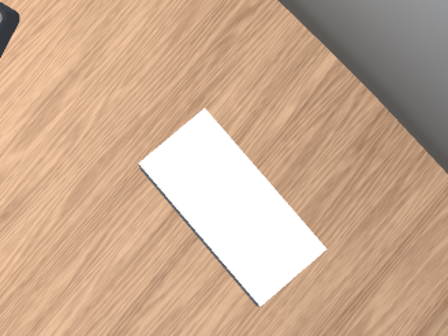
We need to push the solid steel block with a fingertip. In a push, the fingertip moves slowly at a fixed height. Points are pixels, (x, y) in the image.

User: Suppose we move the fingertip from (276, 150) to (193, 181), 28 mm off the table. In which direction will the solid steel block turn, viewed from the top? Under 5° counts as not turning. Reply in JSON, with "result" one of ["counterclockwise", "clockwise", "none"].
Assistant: {"result": "counterclockwise"}
